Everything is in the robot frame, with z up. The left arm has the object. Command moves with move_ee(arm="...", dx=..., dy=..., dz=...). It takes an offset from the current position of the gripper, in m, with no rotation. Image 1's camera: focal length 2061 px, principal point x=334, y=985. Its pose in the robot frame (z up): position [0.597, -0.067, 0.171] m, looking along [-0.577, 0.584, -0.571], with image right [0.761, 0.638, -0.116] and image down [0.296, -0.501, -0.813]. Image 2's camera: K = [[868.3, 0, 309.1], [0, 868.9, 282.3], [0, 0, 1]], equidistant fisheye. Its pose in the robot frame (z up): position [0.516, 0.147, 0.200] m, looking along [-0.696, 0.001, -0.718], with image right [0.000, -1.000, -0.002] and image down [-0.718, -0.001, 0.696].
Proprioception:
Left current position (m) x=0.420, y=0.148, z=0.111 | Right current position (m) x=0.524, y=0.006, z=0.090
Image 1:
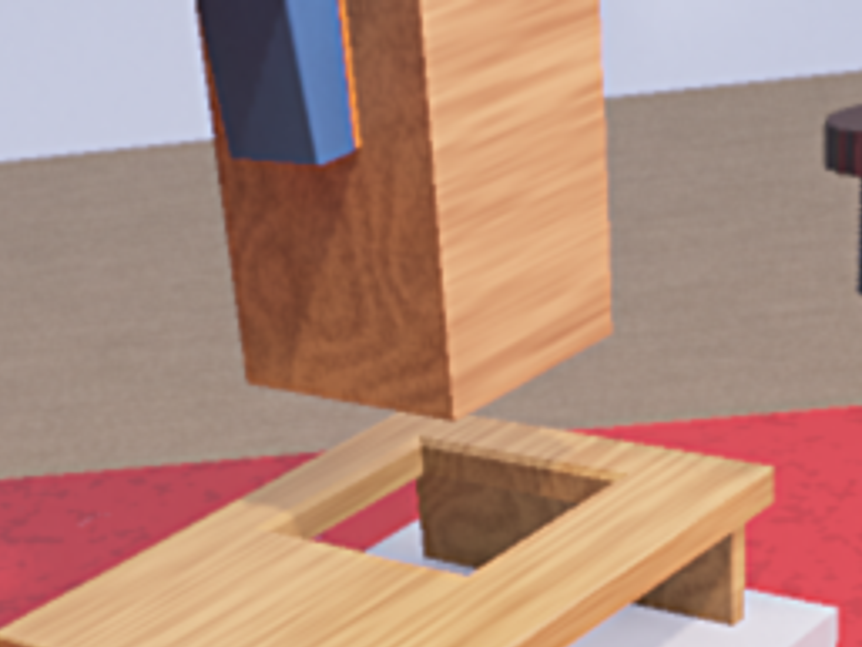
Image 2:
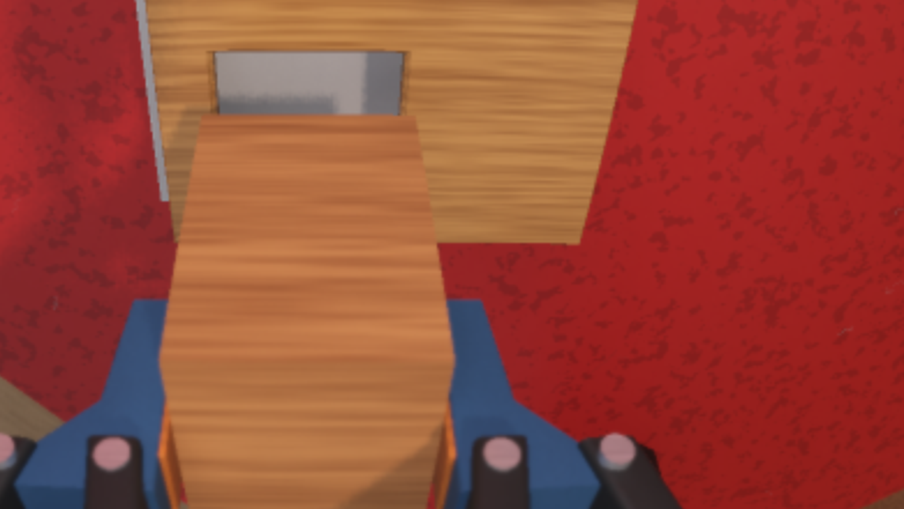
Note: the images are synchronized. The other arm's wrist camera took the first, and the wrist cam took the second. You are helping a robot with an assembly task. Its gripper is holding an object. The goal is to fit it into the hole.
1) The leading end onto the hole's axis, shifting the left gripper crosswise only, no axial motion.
move_ee(arm="left", dx=0.000, dy=0.000, dz=0.000)

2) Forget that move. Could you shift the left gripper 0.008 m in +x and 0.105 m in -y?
move_ee(arm="left", dx=0.008, dy=-0.105, dz=0.000)
